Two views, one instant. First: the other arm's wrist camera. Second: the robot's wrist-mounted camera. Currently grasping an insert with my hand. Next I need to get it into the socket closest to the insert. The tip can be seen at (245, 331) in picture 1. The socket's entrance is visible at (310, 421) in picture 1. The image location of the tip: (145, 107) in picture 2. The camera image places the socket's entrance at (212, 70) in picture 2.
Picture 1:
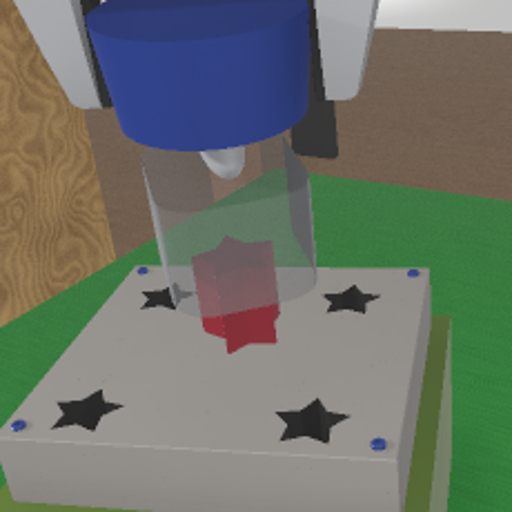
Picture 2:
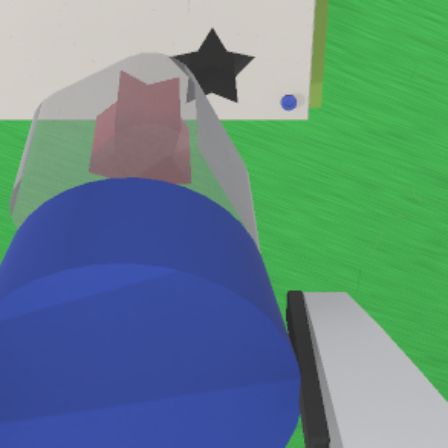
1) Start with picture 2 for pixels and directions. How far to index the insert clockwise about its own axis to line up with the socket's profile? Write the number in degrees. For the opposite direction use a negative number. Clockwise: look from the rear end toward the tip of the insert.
27
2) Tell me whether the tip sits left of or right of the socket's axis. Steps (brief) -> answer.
Tip at (145, 107), socket at (212, 70)
Gap along the axis ≈ 27.6 mm
Pushed straight in, it lands at (151, 63)
Its miss has a component of 60.9 px left
Scale that way ≈ 3.89 px/mm
Offset = 60.9 / 3.89 = 15.7 mm
Answer: left
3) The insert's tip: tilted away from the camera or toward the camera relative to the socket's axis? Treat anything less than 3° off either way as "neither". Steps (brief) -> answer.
Tip at (145, 107)
50 mm back along its center line: (138, 245)
If it were straight, that would be at (127, 225)
The difference has a component of 20.2 px away from the camera
At about 4.87 px/mm, that's 20.2 / 4.87 = 4.1 mm
Its rear end leans asin(4.1 / 50) = 5° that way, so its tip points toward the camera
Answer: toward
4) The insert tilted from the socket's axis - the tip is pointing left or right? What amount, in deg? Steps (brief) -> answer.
Tip at (145, 107)
50 mm back along its center line: (138, 245)
If it were straight, that would be at (127, 225)
The difference has a component of 11.6 px right
At about 5.77 px/mm, that's 11.6 / 5.77 = 2.0 mm
Its rear end leans asin(2.0 / 50) = 2° that way, so its tip points left
Answer: left, 2°
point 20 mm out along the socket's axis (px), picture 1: (303, 360)
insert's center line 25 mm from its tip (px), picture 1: (233, 250)
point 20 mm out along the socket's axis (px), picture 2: (213, 101)
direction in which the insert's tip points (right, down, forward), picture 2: [-0.04, -0.51, 0.86]
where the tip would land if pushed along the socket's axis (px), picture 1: (257, 415)
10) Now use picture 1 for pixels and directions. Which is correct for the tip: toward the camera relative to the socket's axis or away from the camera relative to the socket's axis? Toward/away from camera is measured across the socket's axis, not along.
away
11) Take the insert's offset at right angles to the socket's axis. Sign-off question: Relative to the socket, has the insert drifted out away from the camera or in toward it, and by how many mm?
Out away from the camera, 6.4 mm
